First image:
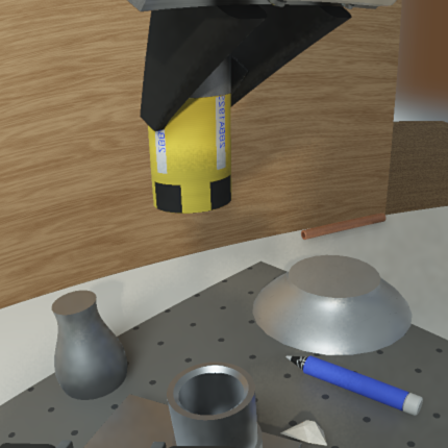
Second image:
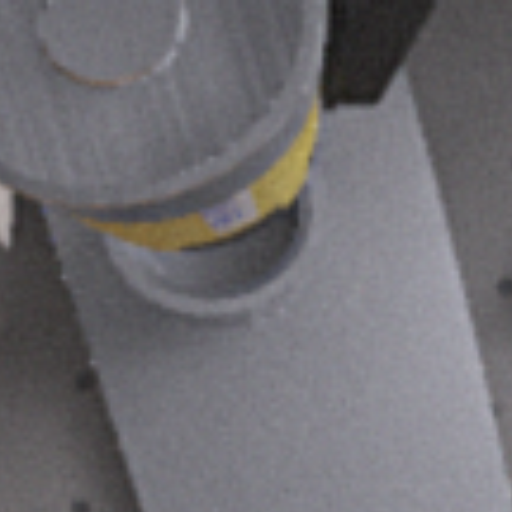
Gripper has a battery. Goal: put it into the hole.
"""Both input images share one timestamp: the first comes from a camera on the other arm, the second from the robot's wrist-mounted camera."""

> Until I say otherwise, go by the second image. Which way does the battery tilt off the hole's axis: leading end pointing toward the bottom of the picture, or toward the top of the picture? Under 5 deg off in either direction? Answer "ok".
ok

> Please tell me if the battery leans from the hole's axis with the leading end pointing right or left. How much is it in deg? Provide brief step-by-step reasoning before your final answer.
Leading end at (185, 137)
50 mm back along its center line: (113, 26)
If it were straight, that would be at (145, 23)
The difference has a component of 31.4 px left
At about 16.2 px/mm, that's 31.4 / 16.2 = 1.9 mm
Its upper end leans asin(1.9 / 50) = 2° that way, so its leading end points right
=> right, 2 deg
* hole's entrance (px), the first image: (210, 389)
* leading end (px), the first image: (192, 201)
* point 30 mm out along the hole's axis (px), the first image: (203, 329)
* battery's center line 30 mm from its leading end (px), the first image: (189, 113)
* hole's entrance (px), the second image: (215, 212)
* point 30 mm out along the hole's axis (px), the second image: (209, 193)
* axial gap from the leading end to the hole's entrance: 81.4 mm
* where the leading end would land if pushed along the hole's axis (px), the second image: (211, 211)
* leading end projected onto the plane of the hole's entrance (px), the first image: (212, 388)
